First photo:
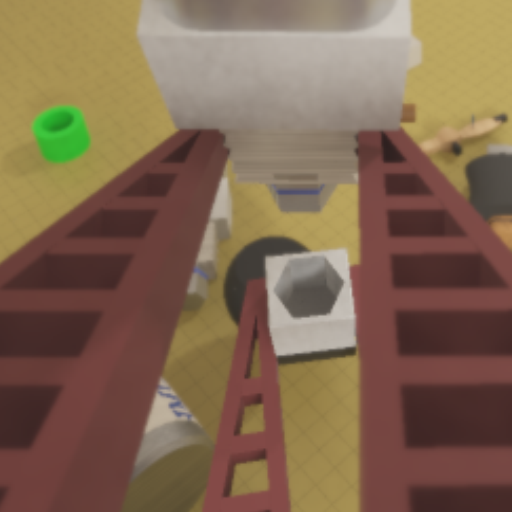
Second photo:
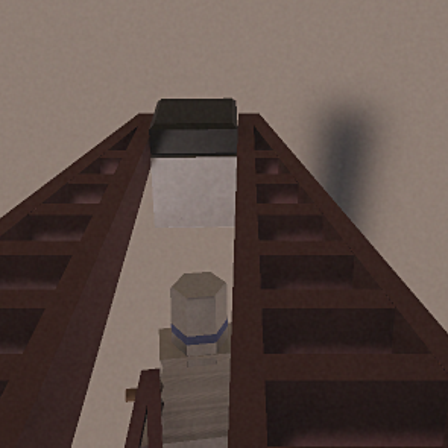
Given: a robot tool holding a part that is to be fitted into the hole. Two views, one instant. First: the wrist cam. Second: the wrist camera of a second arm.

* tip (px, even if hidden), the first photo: [302, 182]
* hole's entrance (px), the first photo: [308, 286]
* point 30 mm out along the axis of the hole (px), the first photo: [300, 218]
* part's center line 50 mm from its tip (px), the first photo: [285, 47]
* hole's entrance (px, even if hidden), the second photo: [198, 208]
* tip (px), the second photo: [198, 284]
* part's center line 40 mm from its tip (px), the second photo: [201, 420]
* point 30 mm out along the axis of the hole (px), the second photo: [201, 316]
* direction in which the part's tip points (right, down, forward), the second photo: [0.00, -0.98, -0.19]
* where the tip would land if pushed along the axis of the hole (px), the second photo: [195, 189]
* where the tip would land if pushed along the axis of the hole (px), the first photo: [309, 247]

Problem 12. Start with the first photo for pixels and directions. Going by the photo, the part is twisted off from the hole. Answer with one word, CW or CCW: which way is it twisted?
CW

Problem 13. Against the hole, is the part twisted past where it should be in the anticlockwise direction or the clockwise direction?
clockwise

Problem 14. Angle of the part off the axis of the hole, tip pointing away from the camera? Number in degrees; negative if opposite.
8.5

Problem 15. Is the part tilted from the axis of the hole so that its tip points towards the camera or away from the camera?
away

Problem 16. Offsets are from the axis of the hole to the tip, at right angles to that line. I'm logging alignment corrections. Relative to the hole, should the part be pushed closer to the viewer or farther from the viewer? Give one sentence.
It should be pushed closer to the viewer.

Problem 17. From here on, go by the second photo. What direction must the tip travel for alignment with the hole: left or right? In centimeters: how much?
right, 0.04 cm

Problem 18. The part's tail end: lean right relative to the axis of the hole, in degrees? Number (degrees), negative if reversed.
-0.6
